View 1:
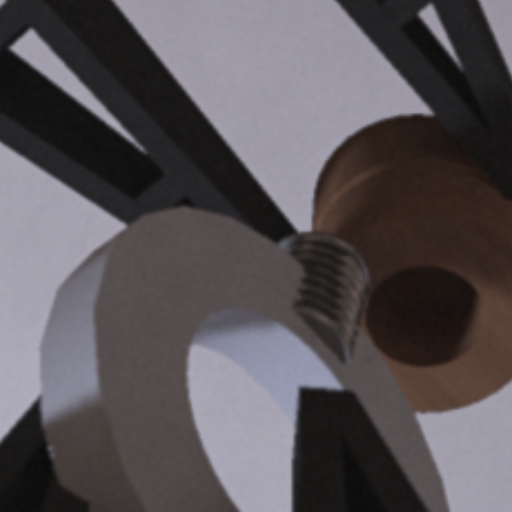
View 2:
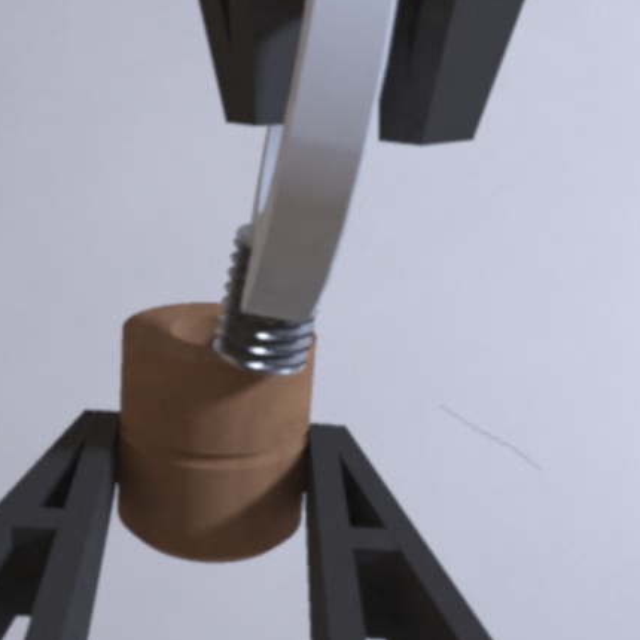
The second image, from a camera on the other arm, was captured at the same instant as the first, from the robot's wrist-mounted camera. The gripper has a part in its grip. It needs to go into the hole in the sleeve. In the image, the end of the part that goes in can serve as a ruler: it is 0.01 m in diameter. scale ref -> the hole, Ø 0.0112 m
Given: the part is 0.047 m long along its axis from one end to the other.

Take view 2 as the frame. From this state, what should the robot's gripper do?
Tilt the part's back end 8° left and 4° to the far side, pivoting on its tip. Move the part 4 mm left and 10 mm to the far side. Then slide it straight in.
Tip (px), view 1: (317, 273)
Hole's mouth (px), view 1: (424, 317)
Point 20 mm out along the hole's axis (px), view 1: (435, 446)
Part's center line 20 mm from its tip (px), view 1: (278, 404)
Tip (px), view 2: (258, 356)
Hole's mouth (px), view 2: (219, 330)
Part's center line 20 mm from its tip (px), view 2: (299, 168)
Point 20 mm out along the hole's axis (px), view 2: (229, 153)
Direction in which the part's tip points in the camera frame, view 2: [-0.18, 0.93, 0.33]
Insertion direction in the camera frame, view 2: [-0.05, 0.96, 0.27]
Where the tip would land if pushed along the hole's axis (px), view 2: (258, 364)
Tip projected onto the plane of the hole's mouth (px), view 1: (317, 269)
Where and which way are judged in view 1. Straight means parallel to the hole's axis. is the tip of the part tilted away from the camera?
no
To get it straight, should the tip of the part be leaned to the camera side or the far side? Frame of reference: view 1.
Lean it 2° to the far side.
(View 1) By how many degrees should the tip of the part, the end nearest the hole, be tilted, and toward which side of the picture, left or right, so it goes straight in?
8° to the left
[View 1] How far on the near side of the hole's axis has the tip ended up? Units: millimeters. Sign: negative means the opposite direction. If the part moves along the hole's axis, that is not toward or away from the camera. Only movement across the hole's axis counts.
+5
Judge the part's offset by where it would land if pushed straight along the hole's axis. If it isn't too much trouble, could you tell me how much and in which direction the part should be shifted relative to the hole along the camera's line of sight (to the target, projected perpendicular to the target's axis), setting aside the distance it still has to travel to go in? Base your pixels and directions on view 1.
5 mm away from the camera
